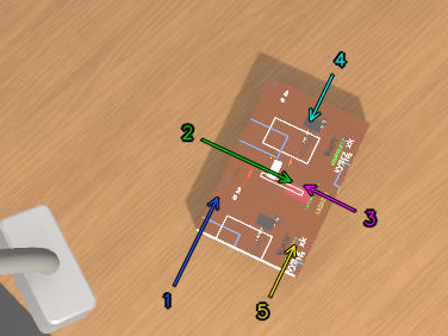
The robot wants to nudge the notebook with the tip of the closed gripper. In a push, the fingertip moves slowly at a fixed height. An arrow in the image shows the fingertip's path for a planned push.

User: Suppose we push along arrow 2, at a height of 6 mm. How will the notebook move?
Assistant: It slides along with almost no turn.
